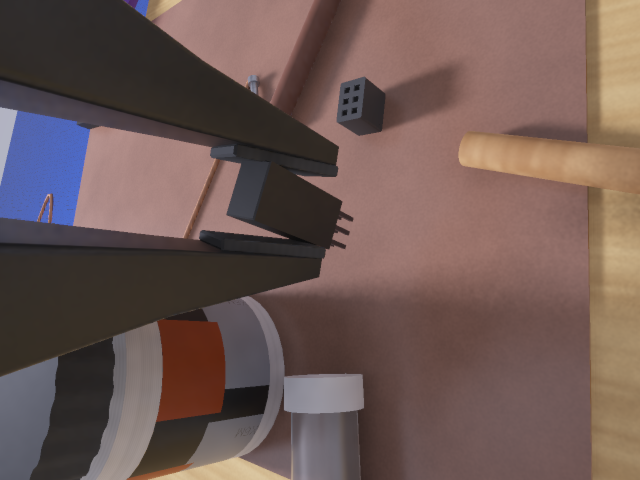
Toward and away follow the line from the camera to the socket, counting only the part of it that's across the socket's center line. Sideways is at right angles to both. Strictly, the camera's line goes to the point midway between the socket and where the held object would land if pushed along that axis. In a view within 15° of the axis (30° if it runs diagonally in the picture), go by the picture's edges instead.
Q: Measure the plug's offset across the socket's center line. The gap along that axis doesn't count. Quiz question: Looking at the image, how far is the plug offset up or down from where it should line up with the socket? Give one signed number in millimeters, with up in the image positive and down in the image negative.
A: -32 mm

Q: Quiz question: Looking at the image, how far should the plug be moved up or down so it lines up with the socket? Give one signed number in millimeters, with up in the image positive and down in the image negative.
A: +32 mm

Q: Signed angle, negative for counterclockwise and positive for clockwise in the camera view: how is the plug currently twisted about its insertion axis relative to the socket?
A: 8°

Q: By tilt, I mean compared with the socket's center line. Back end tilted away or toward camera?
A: toward

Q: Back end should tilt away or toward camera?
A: away

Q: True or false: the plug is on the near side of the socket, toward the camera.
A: True

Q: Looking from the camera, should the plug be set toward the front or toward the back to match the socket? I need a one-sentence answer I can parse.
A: It should be set toward the back.

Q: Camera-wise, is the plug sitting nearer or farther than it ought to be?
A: nearer

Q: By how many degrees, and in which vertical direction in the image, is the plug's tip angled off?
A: 5° down

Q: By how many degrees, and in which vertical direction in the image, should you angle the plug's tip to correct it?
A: 5° up
